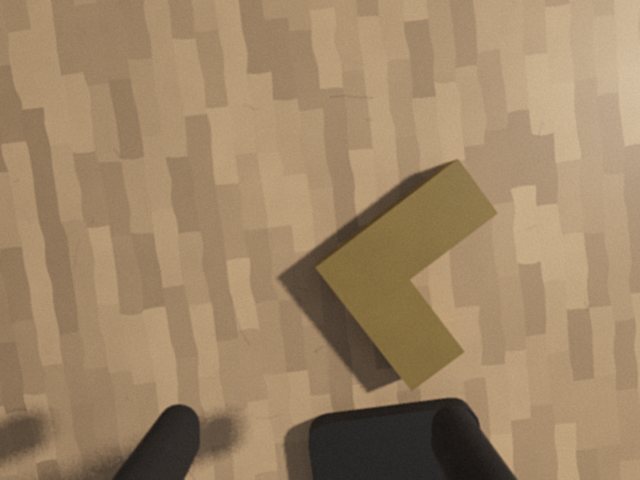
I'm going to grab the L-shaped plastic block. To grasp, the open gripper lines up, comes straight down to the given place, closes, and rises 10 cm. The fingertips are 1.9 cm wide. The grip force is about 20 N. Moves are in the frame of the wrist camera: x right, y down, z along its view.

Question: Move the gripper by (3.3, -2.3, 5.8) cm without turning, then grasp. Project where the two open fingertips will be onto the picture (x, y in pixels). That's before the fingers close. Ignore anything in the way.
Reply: (310, 323) and (471, 324)

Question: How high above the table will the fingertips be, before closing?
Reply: 0.6 cm

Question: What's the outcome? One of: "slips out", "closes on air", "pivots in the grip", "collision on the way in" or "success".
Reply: success
